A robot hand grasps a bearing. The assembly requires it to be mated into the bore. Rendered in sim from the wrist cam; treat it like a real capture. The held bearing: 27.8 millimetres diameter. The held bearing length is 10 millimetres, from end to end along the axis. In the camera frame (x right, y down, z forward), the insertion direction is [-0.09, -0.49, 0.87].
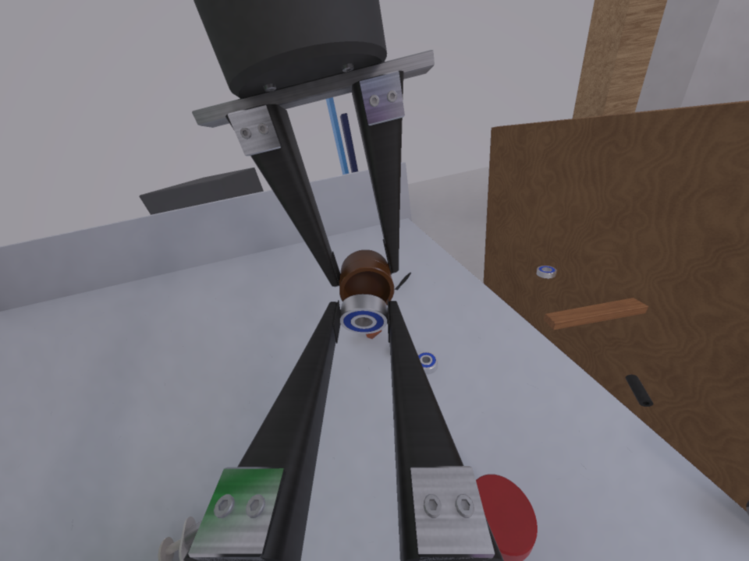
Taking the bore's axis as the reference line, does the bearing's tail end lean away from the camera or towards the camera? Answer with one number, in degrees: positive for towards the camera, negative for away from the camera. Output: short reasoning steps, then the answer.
If it were straight, the bearing would be seen about 37° from end-on
It's seen about 55° from end-on
Its tail end leans 55 - 37 = 18° away from the camera, so its leading end points towards the camera
Final answer: -18
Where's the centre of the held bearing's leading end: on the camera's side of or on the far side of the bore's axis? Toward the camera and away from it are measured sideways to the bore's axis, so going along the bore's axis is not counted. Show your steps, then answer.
Leading end at (364, 308), bore at (367, 291)
Gap along the axis ≈ 4.7 mm
Pushed straight in, it lands at (363, 303)
Its miss has a component of 11.7 px away from the camera
Scale that way ≈ 1.35 px/mm
Offset = 11.7 / 1.35 = 8.7 mm
Final answer: far side
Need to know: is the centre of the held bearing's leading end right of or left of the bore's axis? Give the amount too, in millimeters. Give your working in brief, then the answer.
Leading end at (364, 308), bore at (367, 291)
Gap along the axis ≈ 4.7 mm
Pushed straight in, it lands at (363, 303)
Its miss has a component of 4.4 px left
Scale that way ≈ 1.64 px/mm
Offset = 4.4 / 1.64 = 2.7 mm
Final answer: left, 2.7 mm
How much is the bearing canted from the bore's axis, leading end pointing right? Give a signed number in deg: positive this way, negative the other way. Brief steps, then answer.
Leading end at (364, 308)
10 mm back along its center line: (363, 322)
If it were straight, that would be at (364, 319)
The difference has a component of 1.7 px left
At about 1.75 px/mm, that's 1.7 / 1.75 = 1.0 mm
Its tail end leans asin(1.0 / 10) = 6° that way, so its leading end points right
Final answer: 6
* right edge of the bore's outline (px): (390, 289)
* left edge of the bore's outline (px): (343, 293)
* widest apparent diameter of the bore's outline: 47 px
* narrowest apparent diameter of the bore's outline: 39 px
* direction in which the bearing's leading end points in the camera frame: [0.00, -0.74, 0.67]
